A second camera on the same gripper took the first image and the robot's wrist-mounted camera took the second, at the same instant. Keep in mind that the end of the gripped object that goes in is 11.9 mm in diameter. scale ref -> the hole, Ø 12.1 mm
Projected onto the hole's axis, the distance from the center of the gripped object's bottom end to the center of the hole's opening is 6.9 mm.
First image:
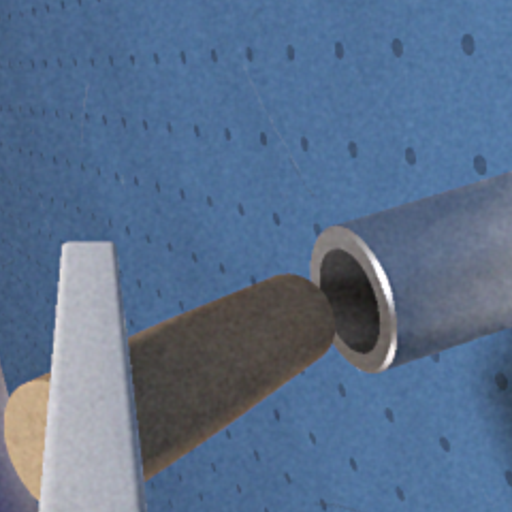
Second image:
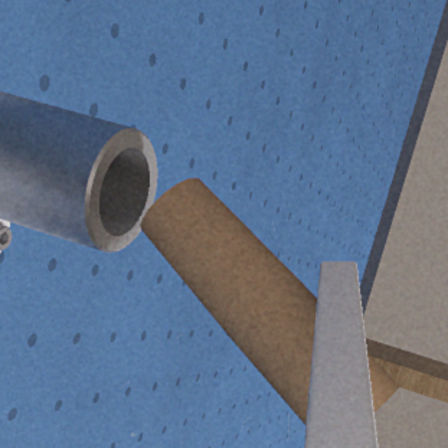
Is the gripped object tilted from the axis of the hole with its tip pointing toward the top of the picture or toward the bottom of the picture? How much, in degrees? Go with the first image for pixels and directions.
7 degrees up
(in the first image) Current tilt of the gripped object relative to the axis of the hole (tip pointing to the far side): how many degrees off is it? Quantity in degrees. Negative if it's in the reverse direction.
30
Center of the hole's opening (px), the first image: (348, 301)
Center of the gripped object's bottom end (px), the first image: (293, 319)
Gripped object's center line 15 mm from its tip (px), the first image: (213, 363)
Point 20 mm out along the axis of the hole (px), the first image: (183, 354)
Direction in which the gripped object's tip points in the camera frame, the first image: [0.66, -0.31, 0.68]
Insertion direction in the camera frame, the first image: [0.93, -0.29, 0.22]
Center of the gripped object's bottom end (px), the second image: (171, 205)
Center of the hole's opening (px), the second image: (125, 192)
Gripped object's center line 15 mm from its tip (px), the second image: (246, 288)
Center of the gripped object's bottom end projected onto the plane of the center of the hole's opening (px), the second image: (125, 192)
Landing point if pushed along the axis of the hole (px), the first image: (348, 301)
